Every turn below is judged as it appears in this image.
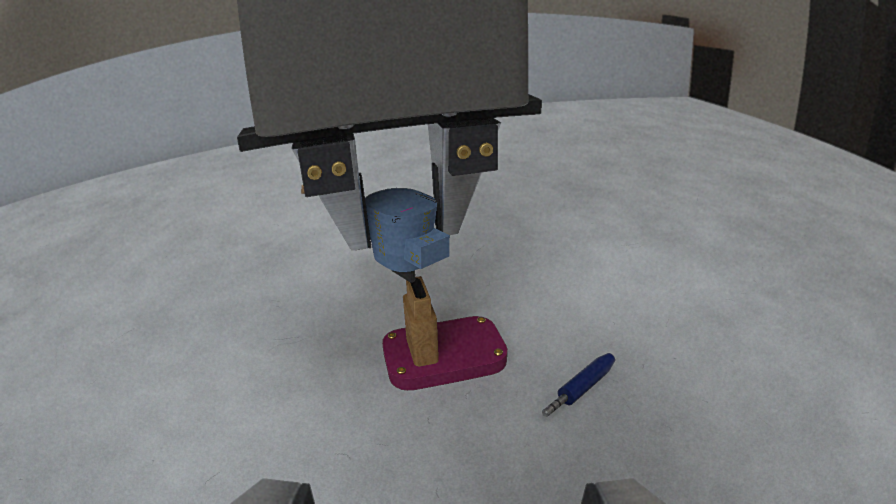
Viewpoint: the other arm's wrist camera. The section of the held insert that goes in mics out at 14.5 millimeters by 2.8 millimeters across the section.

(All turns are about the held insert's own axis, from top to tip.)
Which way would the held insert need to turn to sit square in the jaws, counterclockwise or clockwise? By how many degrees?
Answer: clockwise, 29 deg
